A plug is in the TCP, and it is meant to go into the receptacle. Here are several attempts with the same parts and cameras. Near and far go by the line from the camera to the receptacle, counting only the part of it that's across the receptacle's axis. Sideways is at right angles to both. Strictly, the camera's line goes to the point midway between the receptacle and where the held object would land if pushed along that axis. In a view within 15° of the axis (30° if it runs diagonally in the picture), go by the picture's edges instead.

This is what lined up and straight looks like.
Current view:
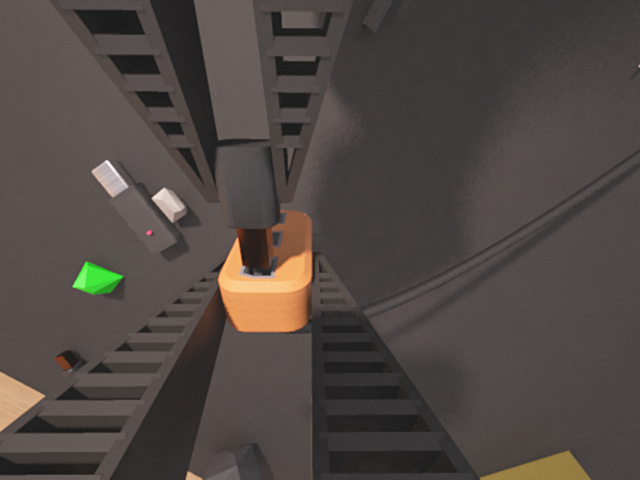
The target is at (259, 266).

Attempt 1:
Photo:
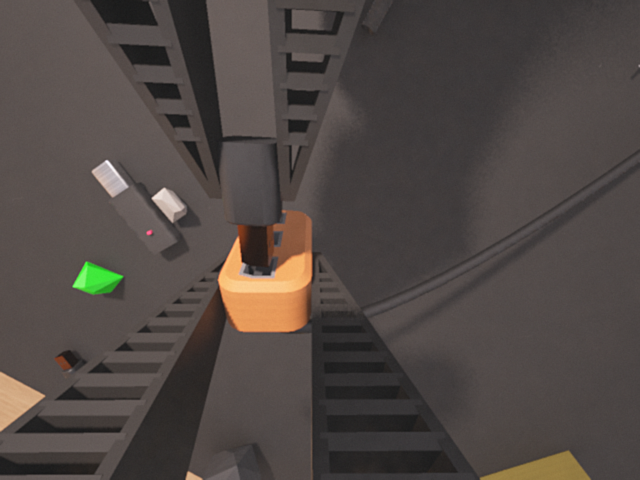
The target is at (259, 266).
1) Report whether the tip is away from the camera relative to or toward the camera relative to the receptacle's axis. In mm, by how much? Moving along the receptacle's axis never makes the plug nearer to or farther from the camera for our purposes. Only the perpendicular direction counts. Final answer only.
0.0 mm
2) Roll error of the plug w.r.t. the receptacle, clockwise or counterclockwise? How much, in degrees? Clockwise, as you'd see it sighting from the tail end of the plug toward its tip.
clockwise, 3°
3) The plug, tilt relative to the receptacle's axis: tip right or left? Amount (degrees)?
left, 2°
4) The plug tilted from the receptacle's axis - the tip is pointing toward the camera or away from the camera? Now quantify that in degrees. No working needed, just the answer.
toward, 1°

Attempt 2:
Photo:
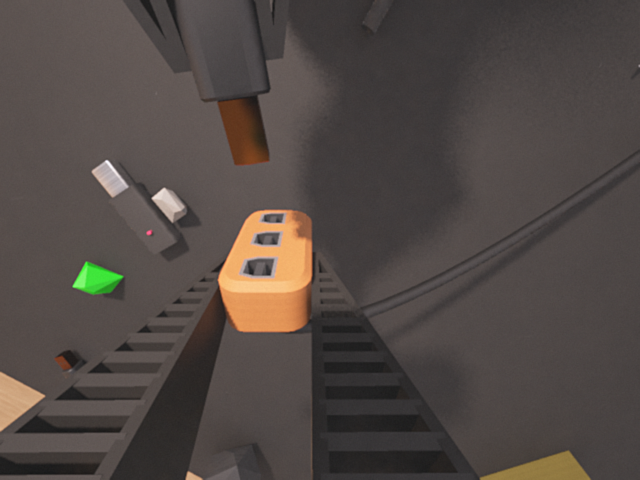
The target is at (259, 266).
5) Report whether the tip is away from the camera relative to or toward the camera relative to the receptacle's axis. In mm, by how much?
toward, 0.4 mm
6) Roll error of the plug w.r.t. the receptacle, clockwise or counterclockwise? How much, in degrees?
counterclockwise, 8°
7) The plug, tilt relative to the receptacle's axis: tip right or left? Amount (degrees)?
right, 8°
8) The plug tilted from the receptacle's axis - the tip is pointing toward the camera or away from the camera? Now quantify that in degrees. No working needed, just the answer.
0°

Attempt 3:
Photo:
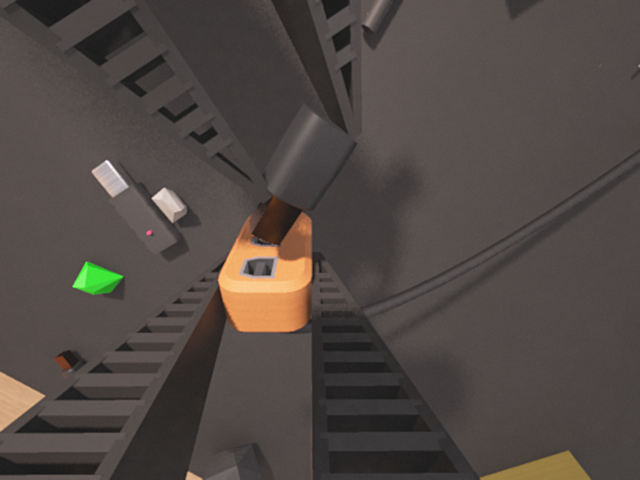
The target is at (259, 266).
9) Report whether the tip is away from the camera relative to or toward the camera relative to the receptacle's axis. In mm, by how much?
toward, 0.6 mm
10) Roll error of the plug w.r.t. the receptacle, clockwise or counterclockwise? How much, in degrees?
counterclockwise, 17°
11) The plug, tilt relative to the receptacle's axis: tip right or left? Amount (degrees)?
left, 32°

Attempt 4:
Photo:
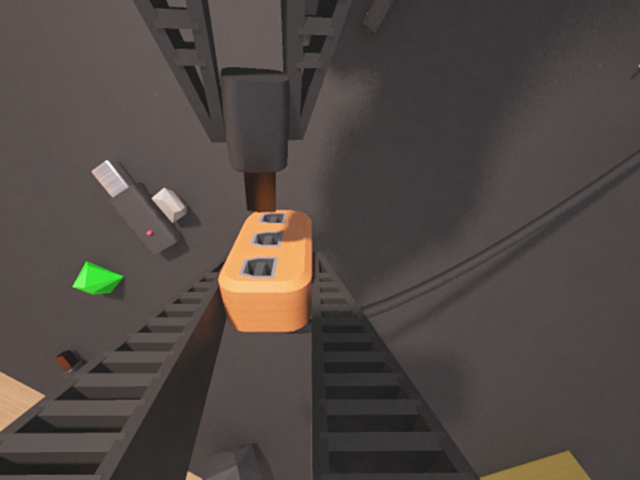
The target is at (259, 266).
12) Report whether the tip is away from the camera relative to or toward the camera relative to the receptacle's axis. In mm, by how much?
away, 7.0 mm
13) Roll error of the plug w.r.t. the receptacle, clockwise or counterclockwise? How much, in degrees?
counterclockwise, 12°
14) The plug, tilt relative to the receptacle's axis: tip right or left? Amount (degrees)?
left, 2°
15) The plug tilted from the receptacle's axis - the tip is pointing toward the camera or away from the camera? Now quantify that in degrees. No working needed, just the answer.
away, 13°

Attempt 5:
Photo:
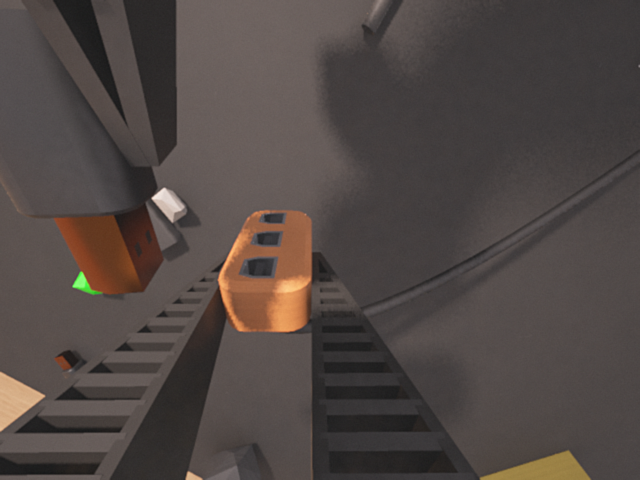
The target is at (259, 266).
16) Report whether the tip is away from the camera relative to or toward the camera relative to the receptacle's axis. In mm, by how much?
toward, 19.6 mm
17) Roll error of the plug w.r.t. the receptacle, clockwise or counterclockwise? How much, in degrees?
counterclockwise, 7°
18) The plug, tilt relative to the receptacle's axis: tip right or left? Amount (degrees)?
left, 1°
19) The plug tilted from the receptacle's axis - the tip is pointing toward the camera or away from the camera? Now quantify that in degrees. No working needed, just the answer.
0°
